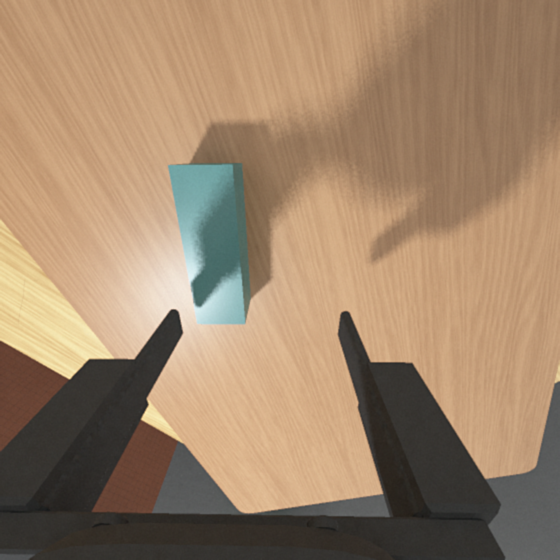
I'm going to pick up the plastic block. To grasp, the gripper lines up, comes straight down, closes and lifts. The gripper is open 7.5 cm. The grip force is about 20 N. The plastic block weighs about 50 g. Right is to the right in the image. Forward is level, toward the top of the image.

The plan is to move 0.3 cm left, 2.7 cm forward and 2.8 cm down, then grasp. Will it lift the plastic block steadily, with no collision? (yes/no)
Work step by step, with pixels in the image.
Open fingertips: (187, 249) and (328, 250)
Their height above the table: 1.1 cm
Way in: clear.
The fingers overlap it by 1.6 cm from their tips.
Width at the pads: 2.6 cm
Once gripped, the pads press on it head-on.
Weight: about 50 g
Center of mass: (218, 247), 0.2 cm horizontally from the middle of where it's gripped
The pads can hold that.
Answer: yes
